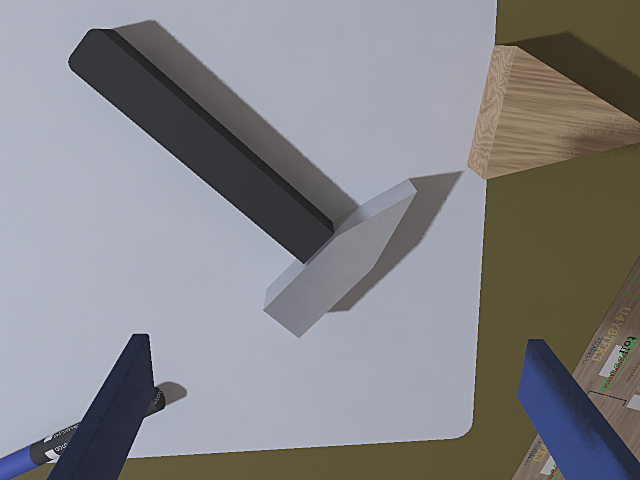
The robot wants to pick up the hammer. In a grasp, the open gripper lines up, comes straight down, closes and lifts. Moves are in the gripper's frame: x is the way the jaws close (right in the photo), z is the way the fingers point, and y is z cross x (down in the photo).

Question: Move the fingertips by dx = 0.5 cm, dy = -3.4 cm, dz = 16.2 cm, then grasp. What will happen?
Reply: A finger hits the hammer on the way in.

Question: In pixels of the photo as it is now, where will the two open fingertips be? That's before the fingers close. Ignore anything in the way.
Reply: (239, 135) and (427, 139)

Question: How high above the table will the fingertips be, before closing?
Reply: 1.9 cm
